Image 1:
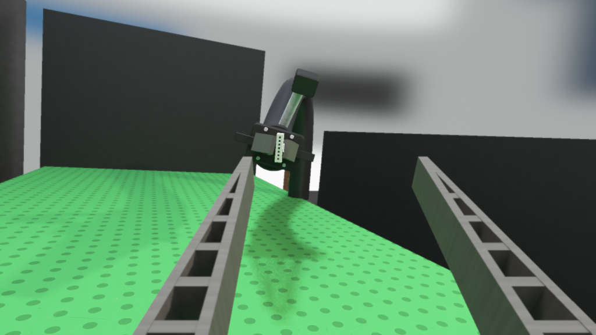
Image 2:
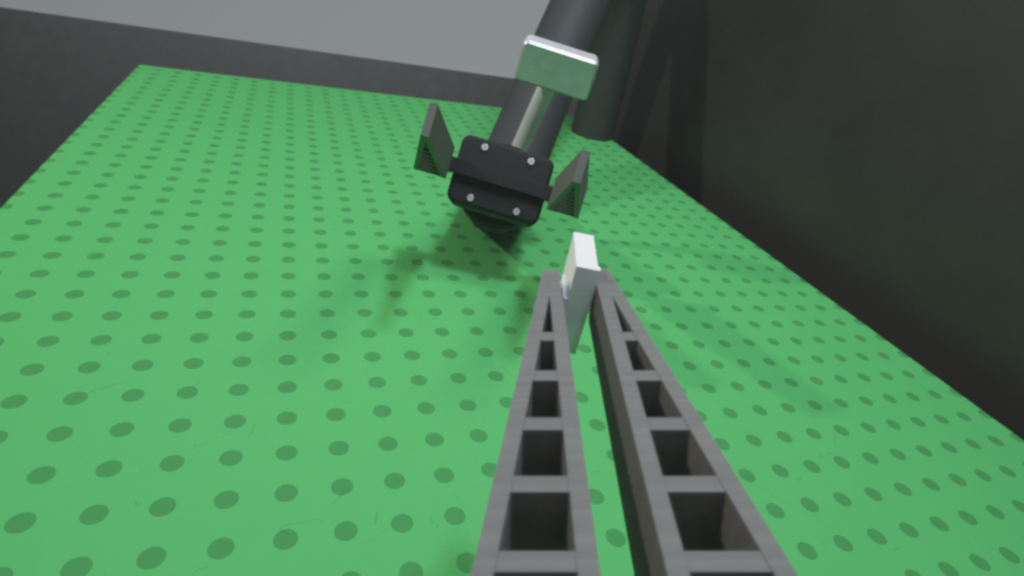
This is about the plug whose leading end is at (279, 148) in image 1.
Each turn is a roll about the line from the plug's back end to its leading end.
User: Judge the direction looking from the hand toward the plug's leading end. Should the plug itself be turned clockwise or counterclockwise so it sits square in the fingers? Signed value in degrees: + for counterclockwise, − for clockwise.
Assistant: 11
